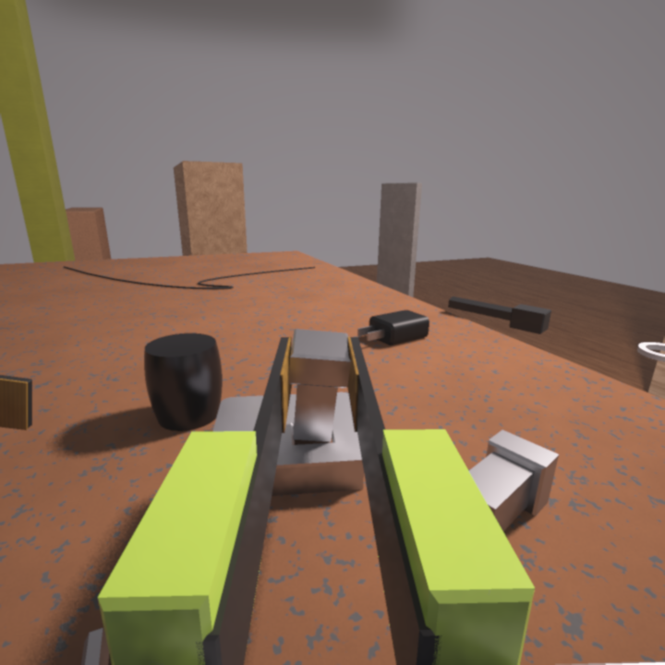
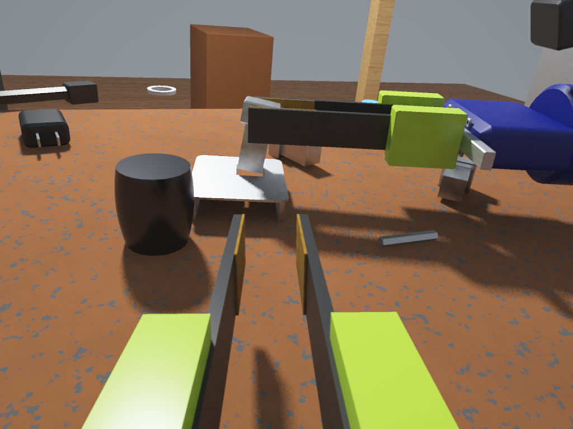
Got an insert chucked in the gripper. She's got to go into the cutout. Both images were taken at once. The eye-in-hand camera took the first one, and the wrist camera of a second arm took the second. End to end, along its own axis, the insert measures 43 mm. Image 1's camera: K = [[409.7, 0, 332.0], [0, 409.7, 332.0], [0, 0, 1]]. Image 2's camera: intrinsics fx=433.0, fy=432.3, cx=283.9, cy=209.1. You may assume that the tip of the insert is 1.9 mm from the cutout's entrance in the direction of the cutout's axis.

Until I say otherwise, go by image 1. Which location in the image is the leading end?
x=312, y=427
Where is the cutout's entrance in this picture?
x=312, y=431
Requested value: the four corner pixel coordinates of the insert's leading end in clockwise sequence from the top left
x=294, y=415, x=330, y=417, x=330, y=441, x=292, y=439
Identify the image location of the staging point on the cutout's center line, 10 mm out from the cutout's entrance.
x=312, y=411
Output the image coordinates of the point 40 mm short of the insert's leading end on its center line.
x=320, y=348
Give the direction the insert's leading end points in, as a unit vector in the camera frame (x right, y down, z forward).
[-0.10, 0.89, 0.44]
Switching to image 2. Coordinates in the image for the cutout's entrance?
x=250, y=170
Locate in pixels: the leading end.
x=250, y=167
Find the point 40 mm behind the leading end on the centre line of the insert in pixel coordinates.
x=262, y=106
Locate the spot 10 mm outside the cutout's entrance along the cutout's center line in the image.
x=251, y=155
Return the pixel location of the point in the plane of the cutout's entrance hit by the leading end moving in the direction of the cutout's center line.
x=250, y=170
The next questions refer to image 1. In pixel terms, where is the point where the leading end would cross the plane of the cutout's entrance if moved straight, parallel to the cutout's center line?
x=312, y=431
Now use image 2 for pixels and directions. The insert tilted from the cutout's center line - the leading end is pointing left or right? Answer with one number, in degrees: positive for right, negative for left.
-8
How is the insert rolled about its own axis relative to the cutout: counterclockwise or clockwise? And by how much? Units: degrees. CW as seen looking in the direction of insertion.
Clockwise, 5 deg
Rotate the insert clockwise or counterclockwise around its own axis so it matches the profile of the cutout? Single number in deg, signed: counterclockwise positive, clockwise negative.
5
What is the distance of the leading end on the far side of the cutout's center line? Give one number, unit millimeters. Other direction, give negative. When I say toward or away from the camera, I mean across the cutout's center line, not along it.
0.0
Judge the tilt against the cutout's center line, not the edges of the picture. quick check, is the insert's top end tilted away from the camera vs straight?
yes
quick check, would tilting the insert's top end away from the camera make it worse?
yes
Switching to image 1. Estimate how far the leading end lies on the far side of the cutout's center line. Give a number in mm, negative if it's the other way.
0.1
